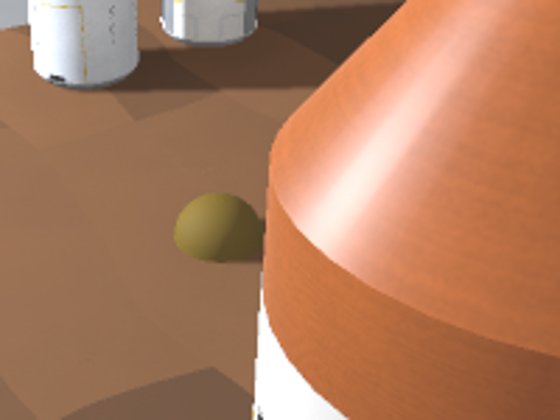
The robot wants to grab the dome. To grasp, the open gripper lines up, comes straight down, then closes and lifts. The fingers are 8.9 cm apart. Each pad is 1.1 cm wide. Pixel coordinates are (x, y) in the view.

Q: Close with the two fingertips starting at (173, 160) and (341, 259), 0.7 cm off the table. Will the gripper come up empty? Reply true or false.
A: true
